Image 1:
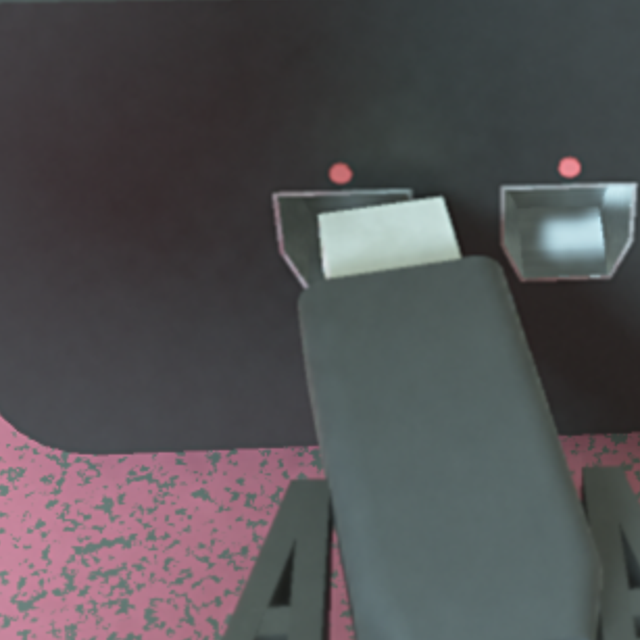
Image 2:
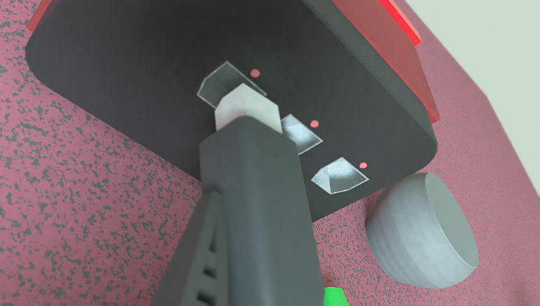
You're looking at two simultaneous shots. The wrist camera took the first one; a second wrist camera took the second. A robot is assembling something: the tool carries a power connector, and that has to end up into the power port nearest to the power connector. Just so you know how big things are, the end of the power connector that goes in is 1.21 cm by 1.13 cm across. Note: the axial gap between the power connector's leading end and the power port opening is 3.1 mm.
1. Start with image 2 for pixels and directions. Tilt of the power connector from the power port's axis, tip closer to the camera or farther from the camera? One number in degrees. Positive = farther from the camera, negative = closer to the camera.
-7
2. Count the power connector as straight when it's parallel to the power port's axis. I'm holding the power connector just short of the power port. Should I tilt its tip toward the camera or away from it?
Away from the camera.
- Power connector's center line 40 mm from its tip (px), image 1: (464, 561)
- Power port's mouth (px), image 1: (346, 240)
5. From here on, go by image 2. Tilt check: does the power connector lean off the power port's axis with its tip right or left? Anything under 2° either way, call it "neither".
Left
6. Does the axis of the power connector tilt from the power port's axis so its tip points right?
No
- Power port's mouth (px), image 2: (228, 92)
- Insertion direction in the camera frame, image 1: [-0.08, -0.67, 0.74]
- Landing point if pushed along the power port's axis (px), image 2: (244, 97)
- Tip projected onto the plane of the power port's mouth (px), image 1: (383, 228)
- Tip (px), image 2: (243, 106)
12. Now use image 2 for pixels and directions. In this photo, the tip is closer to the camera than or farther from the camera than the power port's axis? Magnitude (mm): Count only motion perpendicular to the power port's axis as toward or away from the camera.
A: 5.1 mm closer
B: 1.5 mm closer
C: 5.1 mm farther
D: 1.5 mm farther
D
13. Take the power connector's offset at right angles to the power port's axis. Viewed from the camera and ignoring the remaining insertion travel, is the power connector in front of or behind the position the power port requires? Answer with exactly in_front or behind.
behind
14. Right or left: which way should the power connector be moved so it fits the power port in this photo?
left
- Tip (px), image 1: (383, 248)
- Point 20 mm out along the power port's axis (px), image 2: (224, 152)
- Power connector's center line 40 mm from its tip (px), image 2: (263, 261)
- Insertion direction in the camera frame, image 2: [-0.01, -0.74, 0.67]
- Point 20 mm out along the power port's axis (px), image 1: (341, 381)
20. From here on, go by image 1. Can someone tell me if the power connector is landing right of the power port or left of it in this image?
It's landing right of it.
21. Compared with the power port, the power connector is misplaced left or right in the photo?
Right
